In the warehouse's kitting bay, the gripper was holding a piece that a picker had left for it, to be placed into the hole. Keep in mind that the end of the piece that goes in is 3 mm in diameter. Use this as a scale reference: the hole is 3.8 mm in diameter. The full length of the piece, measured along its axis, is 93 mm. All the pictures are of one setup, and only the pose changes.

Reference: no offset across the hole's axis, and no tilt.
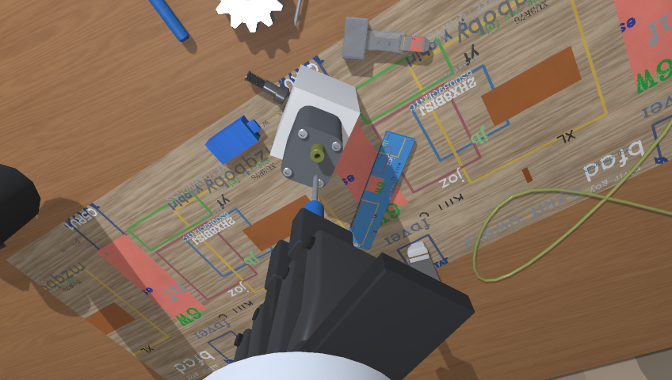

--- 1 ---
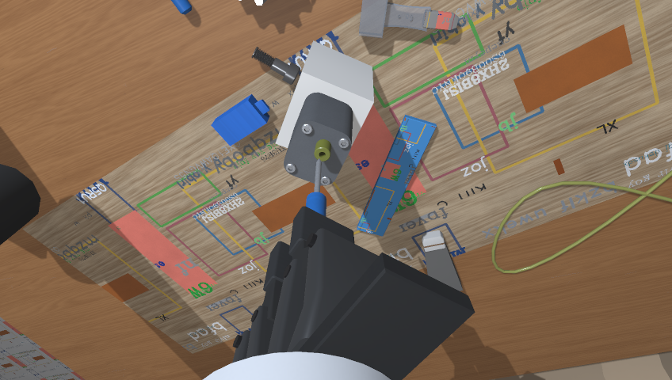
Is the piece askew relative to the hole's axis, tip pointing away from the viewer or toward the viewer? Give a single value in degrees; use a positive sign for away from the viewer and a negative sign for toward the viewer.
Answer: -2
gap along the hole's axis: 5 mm

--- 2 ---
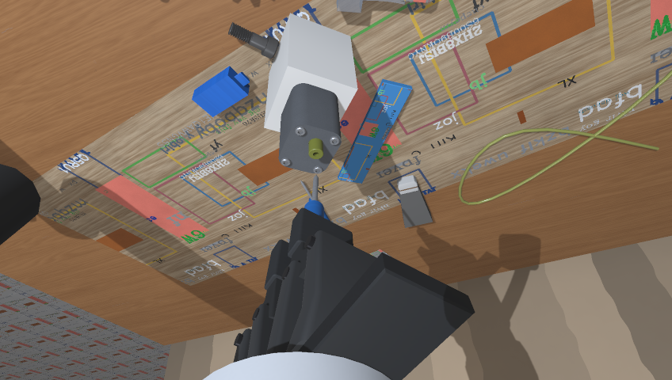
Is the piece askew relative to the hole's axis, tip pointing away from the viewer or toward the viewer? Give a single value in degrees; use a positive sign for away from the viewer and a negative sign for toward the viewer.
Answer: 21
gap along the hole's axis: 23 mm

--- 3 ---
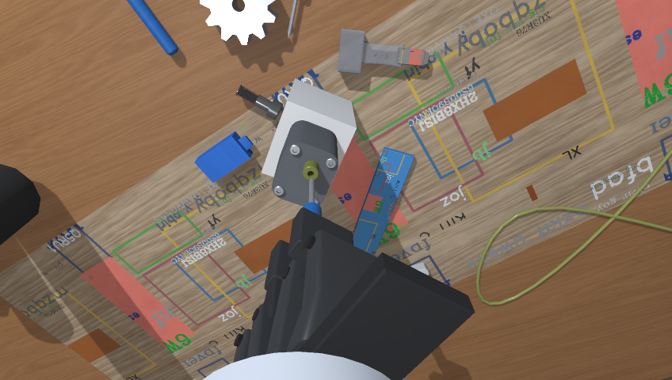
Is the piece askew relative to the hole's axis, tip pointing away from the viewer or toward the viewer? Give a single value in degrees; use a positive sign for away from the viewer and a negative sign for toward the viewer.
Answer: -1
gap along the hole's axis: 4 mm

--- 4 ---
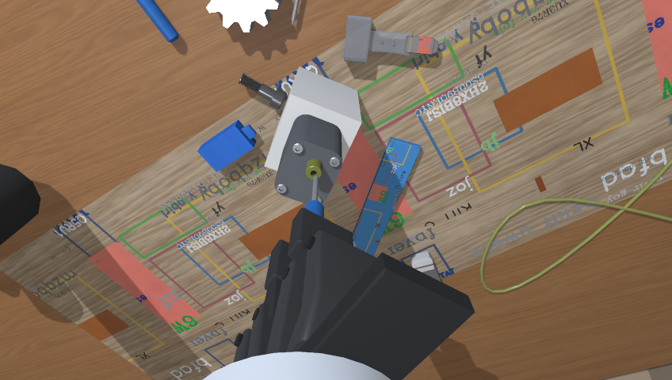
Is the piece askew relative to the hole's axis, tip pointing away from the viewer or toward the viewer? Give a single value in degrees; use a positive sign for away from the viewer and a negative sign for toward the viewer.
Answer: 2
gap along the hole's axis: 0 mm

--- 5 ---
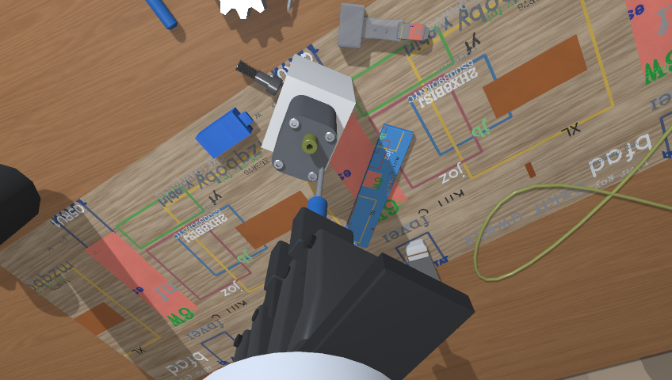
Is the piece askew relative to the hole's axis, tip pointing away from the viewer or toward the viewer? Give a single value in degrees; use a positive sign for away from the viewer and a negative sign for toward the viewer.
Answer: -4
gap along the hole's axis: 15 mm

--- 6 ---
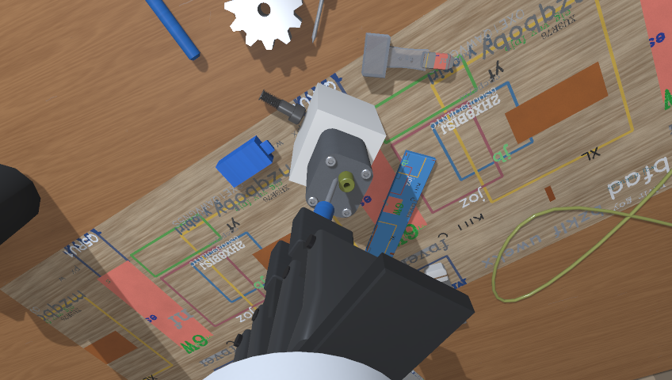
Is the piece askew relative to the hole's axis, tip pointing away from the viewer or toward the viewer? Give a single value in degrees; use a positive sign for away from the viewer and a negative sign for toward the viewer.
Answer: 2
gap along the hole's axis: 1 mm

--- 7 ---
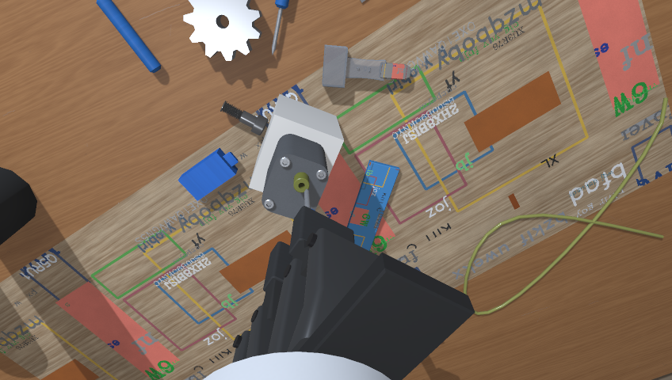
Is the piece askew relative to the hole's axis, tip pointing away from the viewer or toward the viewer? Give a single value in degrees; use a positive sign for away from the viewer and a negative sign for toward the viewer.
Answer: 2
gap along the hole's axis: 1 mm
